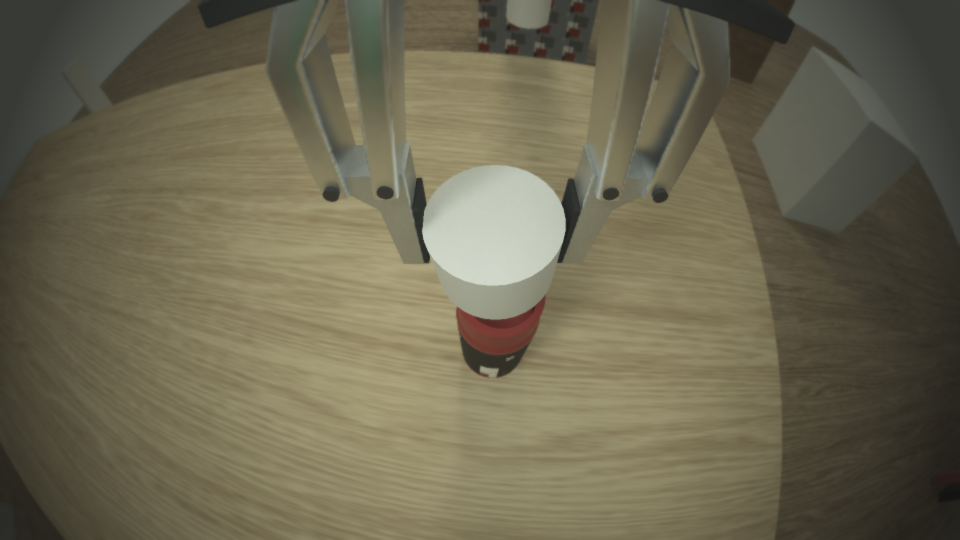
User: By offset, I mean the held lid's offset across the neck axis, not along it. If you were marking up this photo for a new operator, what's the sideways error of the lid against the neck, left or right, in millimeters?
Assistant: Left, 3.7 mm
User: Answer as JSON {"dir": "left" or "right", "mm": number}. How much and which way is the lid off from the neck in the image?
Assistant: {"dir": "left", "mm": 3.7}
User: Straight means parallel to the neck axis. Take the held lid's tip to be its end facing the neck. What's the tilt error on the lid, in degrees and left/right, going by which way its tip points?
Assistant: 4° right
